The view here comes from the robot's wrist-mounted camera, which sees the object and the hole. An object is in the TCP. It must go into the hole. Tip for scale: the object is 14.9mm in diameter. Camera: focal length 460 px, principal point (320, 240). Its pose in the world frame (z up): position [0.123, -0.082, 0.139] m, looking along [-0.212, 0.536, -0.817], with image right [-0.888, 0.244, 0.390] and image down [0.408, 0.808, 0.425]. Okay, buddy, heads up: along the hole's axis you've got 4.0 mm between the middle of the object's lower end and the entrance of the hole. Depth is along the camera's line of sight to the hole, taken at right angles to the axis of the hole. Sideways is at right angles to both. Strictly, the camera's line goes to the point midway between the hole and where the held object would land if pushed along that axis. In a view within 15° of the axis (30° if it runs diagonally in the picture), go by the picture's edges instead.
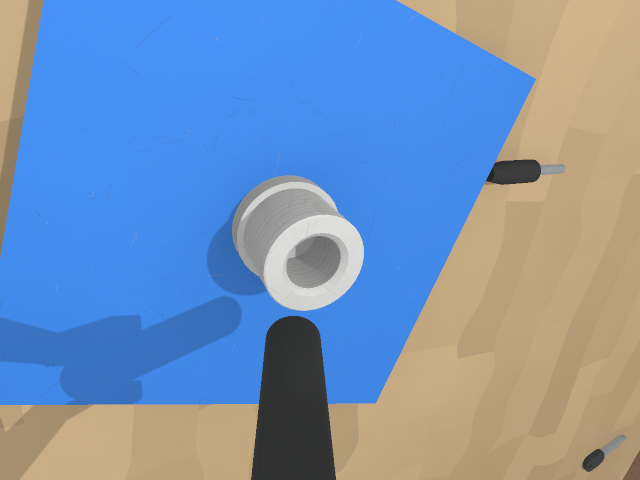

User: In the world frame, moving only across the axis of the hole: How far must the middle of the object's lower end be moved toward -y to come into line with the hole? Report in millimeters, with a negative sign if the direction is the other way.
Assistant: 15.4
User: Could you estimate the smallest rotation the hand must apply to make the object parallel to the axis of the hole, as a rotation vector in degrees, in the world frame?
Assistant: [-13, -17, 0]
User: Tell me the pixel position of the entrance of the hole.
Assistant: (316, 265)
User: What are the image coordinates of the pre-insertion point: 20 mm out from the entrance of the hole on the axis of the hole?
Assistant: (349, 305)
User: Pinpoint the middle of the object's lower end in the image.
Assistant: (293, 336)
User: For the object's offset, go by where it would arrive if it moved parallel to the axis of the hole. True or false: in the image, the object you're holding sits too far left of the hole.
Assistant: True
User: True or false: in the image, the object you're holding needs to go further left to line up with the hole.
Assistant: False
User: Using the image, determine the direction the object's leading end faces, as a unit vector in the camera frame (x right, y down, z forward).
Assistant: [-0.06, -0.33, 0.94]
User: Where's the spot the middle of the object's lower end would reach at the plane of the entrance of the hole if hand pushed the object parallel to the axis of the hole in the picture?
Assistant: (288, 327)
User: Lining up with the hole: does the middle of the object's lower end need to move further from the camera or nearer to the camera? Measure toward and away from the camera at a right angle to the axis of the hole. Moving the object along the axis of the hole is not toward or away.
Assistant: Nearer
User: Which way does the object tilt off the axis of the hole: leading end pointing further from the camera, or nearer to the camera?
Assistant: Further
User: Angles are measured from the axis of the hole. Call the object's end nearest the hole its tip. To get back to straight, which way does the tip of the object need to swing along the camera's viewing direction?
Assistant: Toward the camera
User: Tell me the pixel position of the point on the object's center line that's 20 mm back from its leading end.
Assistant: (293, 381)
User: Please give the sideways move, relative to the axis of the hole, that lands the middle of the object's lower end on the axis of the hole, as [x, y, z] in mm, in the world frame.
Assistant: [-13.2, -15.4, 0.0]
